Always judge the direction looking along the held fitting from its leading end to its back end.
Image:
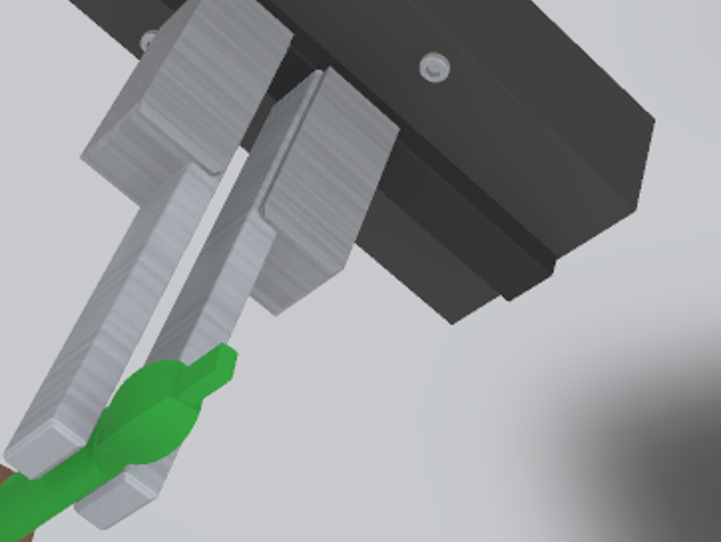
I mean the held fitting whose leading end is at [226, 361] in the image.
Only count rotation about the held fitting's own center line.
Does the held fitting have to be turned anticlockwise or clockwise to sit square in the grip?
clockwise
